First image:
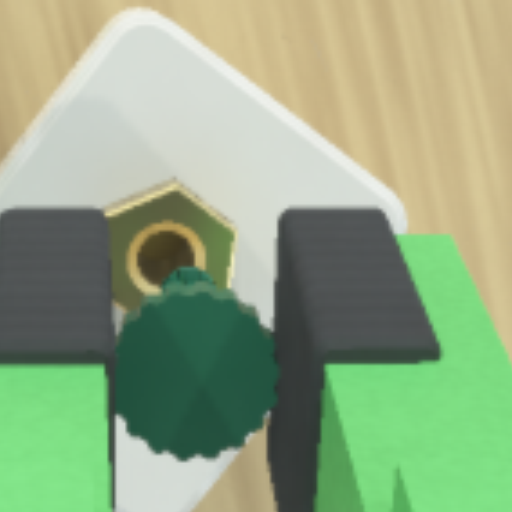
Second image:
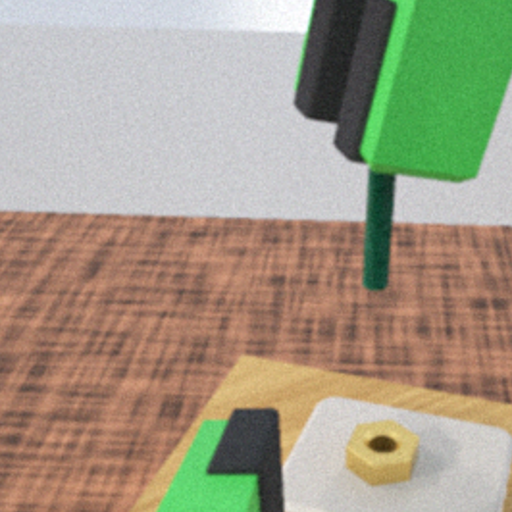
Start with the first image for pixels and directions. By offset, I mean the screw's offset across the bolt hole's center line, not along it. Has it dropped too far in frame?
No
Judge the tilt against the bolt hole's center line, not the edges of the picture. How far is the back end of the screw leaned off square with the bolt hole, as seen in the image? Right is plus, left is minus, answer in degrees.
-3°
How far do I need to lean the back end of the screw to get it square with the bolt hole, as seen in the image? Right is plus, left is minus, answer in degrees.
3°
